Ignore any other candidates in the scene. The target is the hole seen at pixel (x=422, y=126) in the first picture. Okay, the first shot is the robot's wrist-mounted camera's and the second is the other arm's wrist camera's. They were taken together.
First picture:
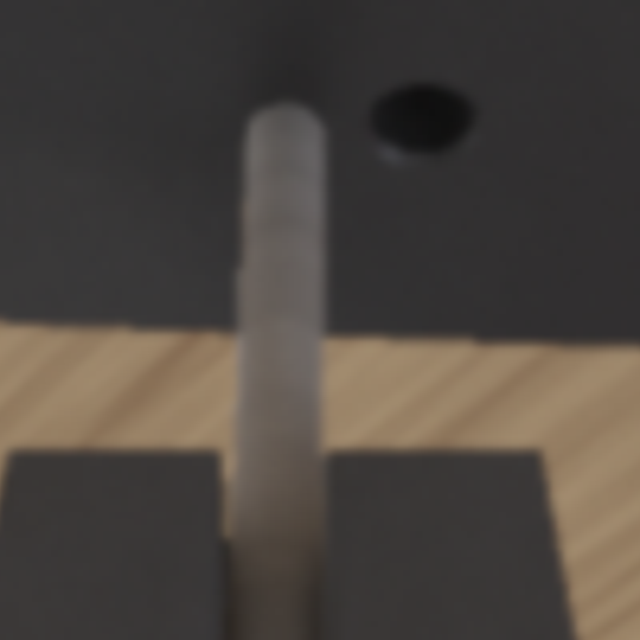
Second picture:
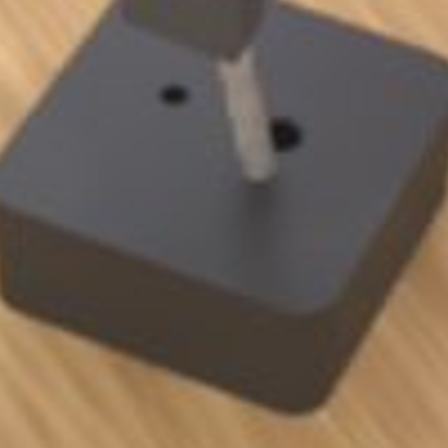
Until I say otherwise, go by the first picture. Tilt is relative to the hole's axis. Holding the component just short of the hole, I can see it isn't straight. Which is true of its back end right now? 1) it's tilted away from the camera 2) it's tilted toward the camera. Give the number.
2
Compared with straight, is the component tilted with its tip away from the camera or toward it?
It's tilted with its tip away from the camera.
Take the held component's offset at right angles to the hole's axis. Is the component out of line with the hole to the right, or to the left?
left
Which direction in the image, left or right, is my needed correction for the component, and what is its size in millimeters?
Right, 8.0 mm
